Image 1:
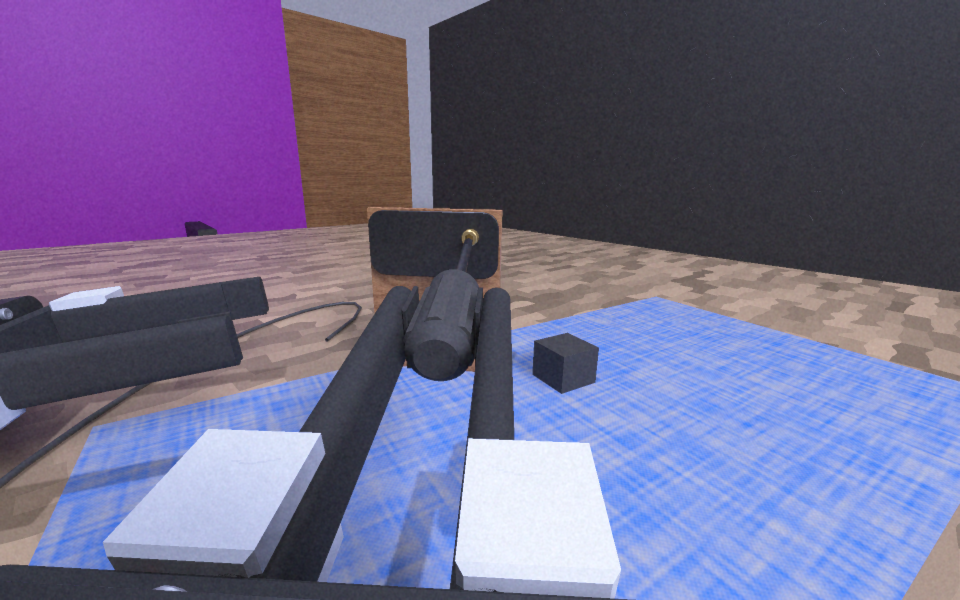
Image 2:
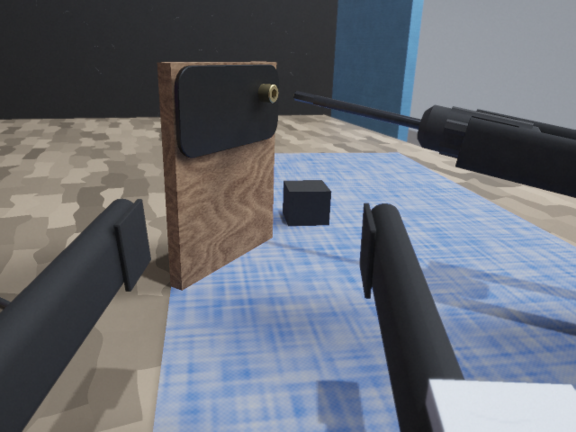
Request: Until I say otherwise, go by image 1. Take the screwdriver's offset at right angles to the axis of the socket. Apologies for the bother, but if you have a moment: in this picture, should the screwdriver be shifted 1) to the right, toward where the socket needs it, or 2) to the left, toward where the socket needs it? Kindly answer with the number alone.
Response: 2

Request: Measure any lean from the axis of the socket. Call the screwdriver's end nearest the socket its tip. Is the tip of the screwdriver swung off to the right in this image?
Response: No.

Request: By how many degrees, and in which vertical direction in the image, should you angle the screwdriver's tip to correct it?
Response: 8° down

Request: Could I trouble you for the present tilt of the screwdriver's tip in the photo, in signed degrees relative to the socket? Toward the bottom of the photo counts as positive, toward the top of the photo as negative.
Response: -8°
